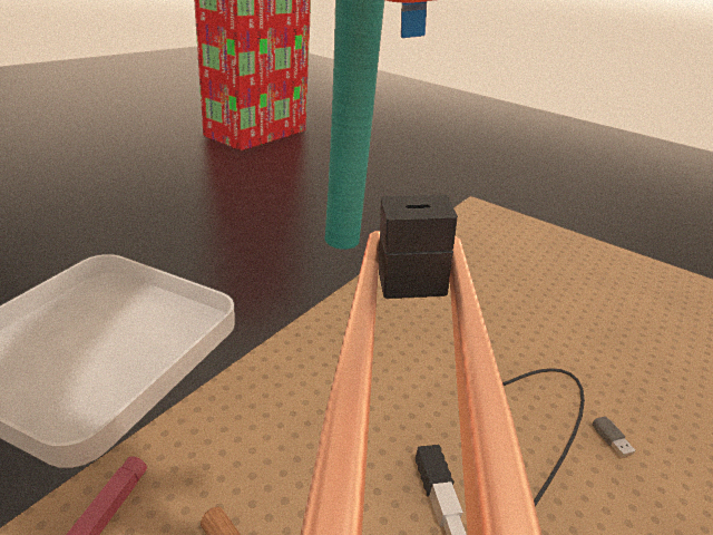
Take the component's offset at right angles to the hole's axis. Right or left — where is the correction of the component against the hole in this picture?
Right
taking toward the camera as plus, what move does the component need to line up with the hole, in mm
+3.2 mm
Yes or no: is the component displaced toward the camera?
No
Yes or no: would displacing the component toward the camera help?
Yes
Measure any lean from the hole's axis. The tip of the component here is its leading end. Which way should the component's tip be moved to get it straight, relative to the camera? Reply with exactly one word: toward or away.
toward
